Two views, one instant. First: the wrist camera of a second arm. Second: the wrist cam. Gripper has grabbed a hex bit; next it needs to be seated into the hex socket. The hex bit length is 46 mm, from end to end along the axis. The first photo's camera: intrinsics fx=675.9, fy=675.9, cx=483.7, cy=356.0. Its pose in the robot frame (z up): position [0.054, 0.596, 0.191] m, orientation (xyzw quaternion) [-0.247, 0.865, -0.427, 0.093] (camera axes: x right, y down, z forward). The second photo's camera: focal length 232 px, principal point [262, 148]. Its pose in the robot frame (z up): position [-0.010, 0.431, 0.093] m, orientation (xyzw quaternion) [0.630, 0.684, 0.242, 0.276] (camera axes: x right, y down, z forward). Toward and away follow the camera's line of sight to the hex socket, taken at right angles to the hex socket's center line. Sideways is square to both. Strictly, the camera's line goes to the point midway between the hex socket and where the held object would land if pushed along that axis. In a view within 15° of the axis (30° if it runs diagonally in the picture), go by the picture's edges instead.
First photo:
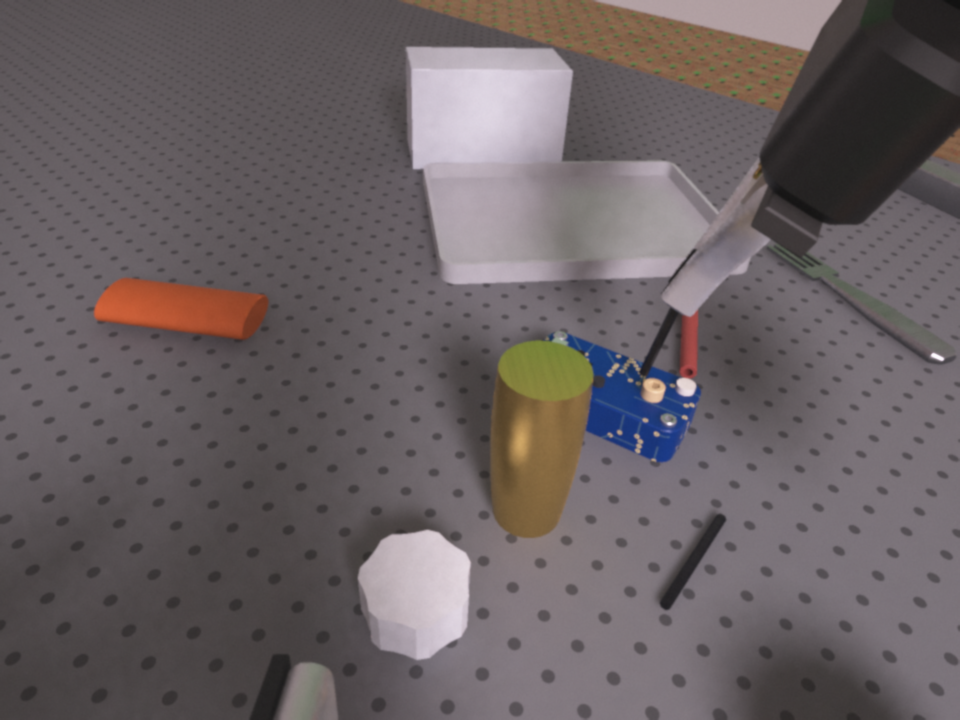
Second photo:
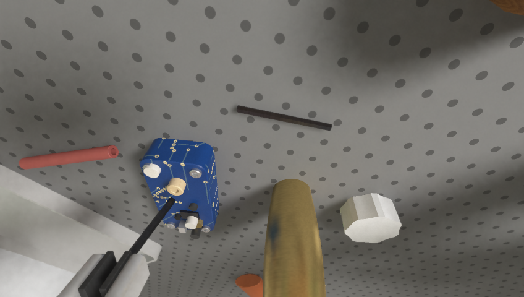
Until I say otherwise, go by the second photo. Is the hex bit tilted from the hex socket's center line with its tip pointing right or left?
Right
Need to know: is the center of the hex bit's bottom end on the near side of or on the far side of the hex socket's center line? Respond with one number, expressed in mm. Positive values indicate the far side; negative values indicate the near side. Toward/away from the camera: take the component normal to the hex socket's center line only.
5.9
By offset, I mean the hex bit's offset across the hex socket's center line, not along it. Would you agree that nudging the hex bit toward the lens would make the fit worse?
No
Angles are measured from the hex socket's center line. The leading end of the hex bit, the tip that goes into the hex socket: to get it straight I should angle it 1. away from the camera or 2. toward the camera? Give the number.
2
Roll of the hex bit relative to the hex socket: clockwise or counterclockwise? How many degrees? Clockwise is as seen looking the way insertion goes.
Can't tell exactly from this view: probably between 2° clockwise and 31° counterclockwise. A closer look or another angle would help.
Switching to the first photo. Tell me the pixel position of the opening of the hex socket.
[654, 384]
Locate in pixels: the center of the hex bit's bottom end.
[642, 374]
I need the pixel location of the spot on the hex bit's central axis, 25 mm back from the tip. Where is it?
[668, 321]
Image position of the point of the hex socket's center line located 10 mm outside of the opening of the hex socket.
[659, 364]
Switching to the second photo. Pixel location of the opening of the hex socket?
[174, 191]
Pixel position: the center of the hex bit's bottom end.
[172, 199]
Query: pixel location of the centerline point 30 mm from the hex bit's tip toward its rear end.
[134, 249]
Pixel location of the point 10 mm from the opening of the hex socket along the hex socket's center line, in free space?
[167, 207]
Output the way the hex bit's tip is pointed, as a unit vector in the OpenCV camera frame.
[0.23, -0.54, 0.81]
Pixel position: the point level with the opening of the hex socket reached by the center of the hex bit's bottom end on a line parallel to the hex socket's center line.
[173, 197]
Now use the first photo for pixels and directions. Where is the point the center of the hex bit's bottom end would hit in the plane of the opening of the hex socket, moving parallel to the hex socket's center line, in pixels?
[642, 377]
